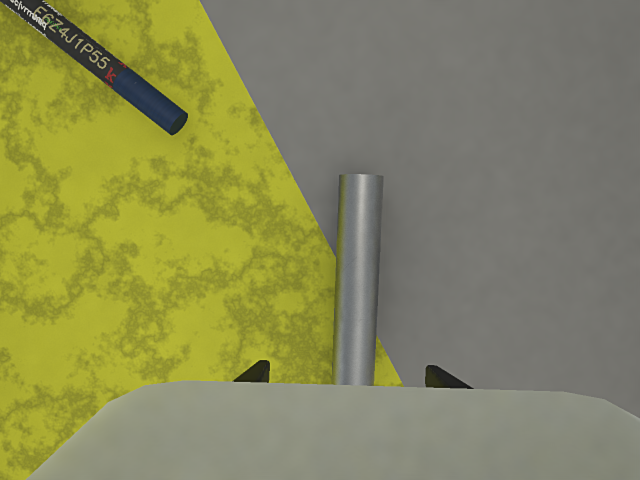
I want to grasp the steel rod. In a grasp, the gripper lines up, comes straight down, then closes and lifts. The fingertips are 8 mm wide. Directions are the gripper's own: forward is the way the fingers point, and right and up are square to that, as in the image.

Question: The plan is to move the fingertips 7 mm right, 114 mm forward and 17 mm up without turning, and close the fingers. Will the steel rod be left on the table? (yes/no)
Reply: no

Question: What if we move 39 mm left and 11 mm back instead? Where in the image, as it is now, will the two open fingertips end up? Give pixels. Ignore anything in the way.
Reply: (144, 380) and (312, 385)

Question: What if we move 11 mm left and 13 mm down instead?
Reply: (238, 406) and (392, 410)
